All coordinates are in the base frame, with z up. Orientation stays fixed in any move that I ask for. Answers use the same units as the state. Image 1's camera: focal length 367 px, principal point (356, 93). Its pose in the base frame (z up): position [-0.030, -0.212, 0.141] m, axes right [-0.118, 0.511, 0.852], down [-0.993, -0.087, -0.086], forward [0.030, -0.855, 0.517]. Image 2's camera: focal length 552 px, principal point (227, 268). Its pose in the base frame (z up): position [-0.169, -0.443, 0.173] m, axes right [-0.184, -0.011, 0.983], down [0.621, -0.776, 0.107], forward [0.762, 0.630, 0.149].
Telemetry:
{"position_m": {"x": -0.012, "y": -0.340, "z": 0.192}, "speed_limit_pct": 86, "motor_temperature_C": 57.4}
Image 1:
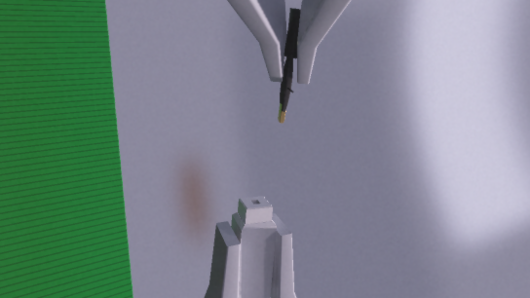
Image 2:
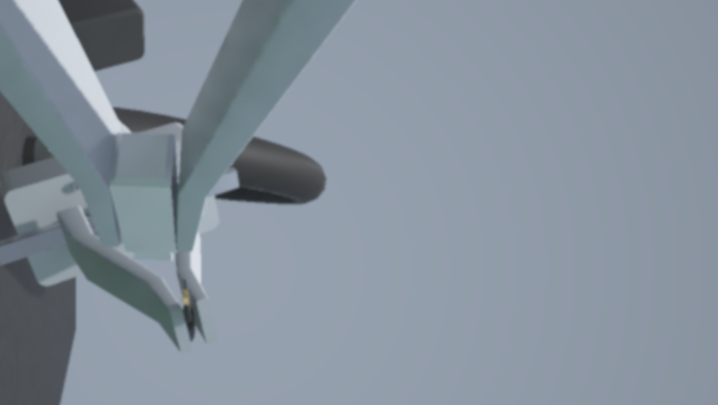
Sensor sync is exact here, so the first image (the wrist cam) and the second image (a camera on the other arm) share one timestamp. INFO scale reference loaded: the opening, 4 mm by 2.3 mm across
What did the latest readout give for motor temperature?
57.4 C
